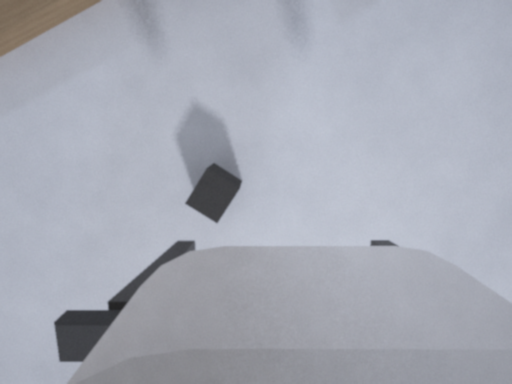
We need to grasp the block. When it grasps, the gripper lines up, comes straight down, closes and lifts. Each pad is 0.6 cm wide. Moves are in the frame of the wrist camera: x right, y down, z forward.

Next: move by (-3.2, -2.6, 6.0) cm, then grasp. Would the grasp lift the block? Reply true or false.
true

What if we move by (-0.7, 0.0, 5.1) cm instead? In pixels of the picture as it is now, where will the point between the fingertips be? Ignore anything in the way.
(262, 230)

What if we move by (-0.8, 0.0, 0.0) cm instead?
(264, 245)

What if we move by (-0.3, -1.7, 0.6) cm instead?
(275, 204)

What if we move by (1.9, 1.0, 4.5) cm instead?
(309, 249)

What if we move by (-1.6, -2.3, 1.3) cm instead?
(246, 191)

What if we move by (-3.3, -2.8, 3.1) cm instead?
(215, 182)

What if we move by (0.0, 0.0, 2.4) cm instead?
(278, 237)
